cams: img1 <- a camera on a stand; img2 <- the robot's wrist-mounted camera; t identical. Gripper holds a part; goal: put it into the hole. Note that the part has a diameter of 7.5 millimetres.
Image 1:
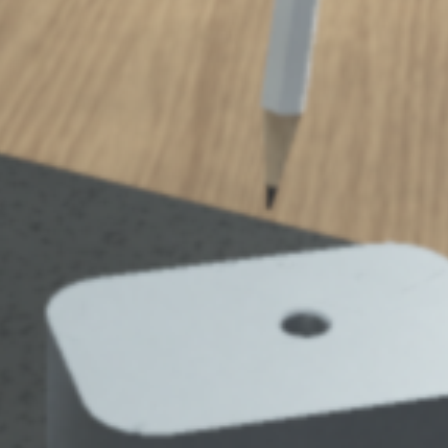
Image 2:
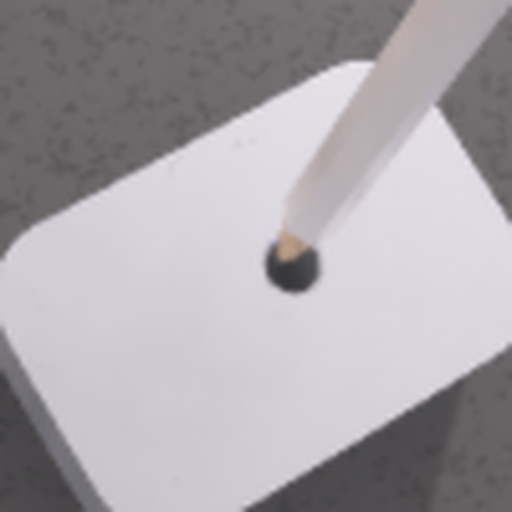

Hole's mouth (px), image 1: (304, 322)
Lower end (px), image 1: (268, 209)
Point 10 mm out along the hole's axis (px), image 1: (306, 269)
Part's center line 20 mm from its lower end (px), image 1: (284, 92)
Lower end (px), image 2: (277, 262)
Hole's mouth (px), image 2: (293, 264)
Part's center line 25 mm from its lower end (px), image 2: (324, 197)
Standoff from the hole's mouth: 22 mm
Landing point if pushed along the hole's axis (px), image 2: (253, 292)
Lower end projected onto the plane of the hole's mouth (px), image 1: (264, 329)
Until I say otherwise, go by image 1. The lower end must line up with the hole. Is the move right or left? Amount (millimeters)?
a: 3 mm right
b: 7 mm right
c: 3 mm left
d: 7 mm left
b
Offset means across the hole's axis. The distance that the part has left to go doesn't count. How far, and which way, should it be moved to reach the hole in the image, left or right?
7 mm right
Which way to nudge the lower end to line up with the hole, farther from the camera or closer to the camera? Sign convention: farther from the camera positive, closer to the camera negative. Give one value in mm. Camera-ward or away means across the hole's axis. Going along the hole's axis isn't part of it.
3
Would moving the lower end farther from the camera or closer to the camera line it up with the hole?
Farther
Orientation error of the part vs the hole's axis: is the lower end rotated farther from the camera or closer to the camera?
Closer
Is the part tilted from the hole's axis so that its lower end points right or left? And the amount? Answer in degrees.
5.3 deg left
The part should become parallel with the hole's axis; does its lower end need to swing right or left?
Right
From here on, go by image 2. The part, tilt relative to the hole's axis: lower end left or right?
Left
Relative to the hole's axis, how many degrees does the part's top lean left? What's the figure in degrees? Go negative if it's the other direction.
-3.3
